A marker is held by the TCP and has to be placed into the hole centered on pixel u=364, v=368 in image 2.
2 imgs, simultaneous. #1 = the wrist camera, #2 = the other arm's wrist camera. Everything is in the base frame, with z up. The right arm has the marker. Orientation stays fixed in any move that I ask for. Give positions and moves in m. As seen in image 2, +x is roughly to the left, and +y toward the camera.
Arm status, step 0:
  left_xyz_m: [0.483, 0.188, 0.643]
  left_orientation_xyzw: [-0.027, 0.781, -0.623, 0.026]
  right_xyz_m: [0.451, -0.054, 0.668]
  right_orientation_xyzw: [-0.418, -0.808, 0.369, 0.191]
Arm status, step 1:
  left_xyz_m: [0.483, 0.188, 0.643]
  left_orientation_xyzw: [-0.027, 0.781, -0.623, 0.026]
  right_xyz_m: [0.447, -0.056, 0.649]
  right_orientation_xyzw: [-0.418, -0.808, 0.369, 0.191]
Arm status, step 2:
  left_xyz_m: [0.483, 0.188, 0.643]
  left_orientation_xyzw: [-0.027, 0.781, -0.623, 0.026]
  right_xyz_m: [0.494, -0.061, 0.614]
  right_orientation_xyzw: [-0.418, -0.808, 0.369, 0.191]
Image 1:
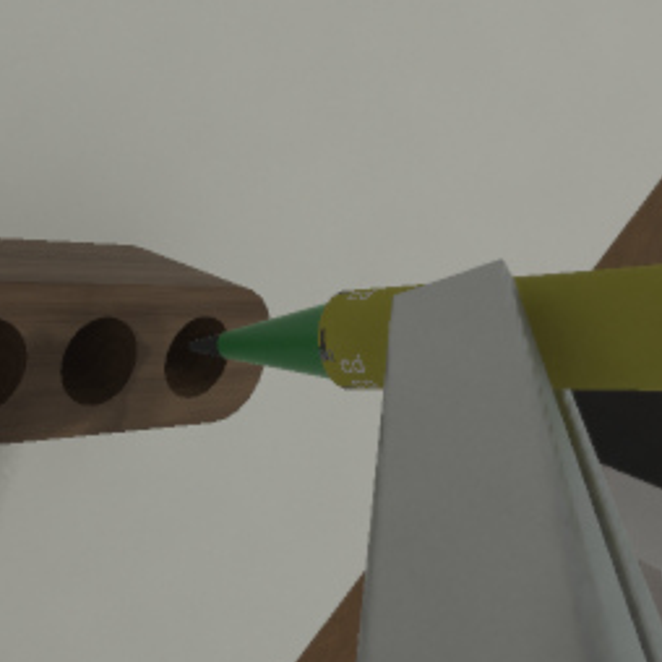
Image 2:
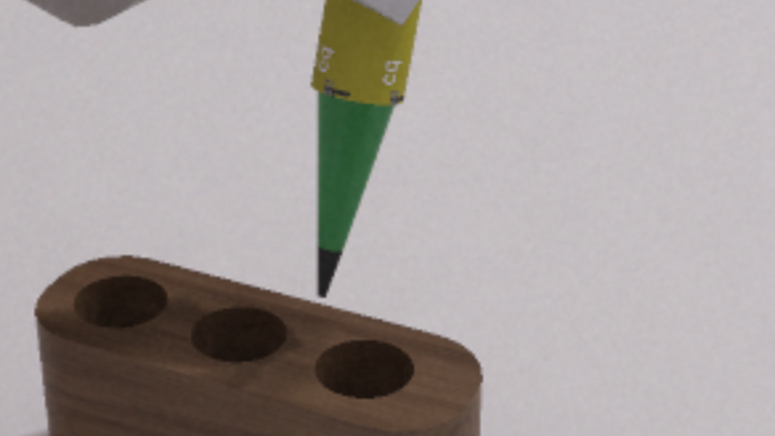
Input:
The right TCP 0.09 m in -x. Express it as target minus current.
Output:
[-0.090, 0.000, 0.000]
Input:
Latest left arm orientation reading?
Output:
[-0.027, 0.781, -0.623, 0.026]
